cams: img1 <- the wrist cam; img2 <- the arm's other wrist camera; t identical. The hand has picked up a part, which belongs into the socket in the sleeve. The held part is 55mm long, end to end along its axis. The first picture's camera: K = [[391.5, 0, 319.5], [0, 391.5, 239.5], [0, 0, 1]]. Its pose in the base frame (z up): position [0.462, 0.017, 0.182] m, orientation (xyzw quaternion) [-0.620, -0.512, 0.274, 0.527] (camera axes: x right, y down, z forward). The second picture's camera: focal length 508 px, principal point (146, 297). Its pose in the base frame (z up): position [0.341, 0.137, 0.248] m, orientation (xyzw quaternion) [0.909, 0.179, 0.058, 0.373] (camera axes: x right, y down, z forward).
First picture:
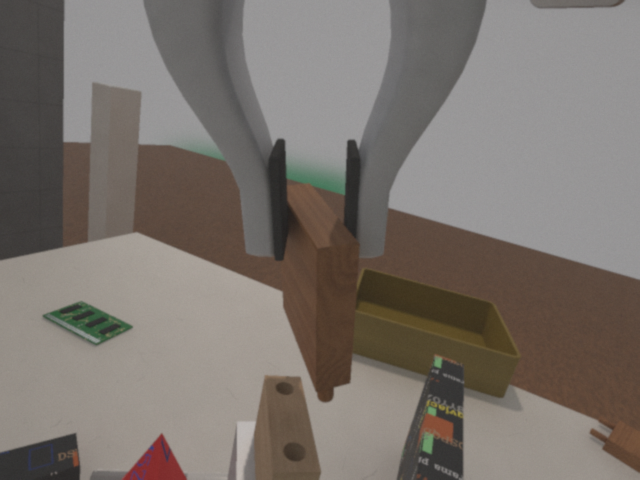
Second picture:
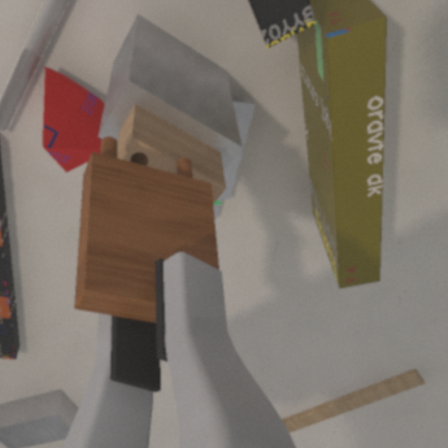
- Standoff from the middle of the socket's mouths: 7.8 mm
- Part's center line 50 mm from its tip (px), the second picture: (149, 295)
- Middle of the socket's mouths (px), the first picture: (289, 416)

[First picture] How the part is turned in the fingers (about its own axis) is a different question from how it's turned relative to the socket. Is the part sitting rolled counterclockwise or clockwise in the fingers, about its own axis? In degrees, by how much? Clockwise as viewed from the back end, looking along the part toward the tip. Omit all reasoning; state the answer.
Counterclockwise, 19°
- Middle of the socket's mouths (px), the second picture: (171, 177)
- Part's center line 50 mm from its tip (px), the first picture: (312, 227)
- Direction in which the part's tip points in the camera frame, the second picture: [-0.01, -0.87, 0.49]
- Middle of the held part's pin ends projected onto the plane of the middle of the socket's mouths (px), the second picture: (148, 139)
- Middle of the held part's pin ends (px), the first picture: (313, 366)

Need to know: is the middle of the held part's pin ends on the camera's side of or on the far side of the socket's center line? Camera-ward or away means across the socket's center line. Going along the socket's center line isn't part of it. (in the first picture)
Far side

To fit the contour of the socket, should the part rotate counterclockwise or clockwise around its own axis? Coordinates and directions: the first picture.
Clockwise

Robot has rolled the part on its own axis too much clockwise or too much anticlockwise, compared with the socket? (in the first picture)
anticlockwise
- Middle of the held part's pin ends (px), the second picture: (147, 151)
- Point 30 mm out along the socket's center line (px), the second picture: (171, 232)

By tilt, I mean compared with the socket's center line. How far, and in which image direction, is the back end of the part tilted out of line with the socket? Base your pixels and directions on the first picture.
9° to the left

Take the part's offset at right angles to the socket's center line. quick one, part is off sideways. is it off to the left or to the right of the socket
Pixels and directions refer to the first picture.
to the right

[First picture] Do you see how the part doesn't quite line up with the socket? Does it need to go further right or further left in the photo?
It needs to go further left.
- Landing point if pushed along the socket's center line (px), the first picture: (308, 386)

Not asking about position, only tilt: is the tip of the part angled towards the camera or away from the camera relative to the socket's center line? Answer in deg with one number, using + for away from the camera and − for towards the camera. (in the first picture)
+14

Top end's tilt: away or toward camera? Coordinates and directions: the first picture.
toward

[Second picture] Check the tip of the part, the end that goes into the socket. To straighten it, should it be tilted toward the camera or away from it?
Away from it

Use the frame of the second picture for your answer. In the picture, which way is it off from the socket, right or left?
left

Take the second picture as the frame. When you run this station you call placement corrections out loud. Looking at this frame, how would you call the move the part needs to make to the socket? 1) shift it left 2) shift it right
2
